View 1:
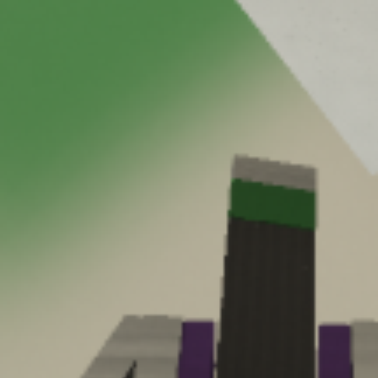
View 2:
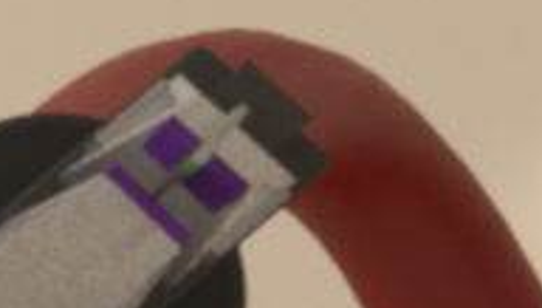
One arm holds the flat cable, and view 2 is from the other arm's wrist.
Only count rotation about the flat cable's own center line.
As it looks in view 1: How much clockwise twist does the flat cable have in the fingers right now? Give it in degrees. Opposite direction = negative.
9
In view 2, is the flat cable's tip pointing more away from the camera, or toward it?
toward
